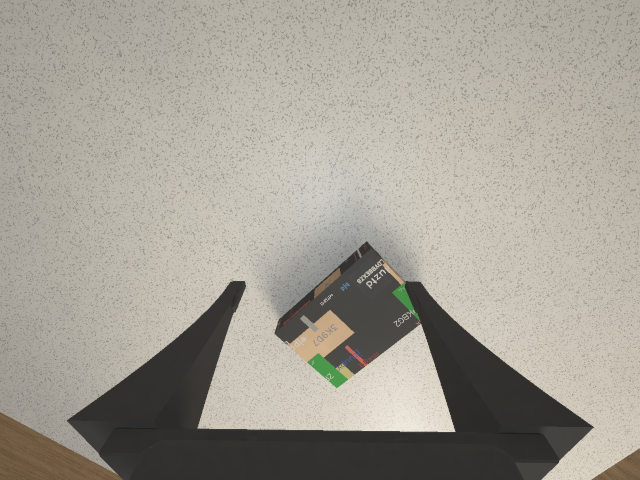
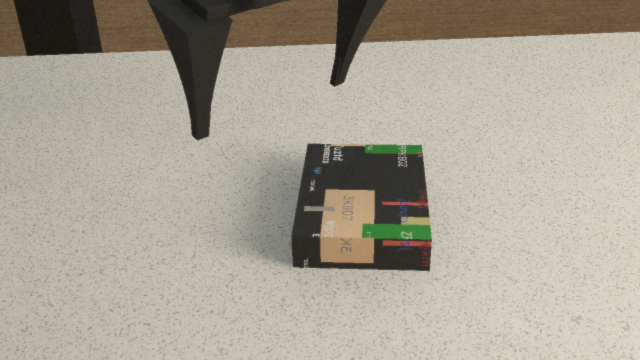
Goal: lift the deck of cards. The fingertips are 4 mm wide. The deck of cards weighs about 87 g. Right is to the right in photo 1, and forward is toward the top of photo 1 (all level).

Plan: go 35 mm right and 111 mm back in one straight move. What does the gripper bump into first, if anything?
Nothing
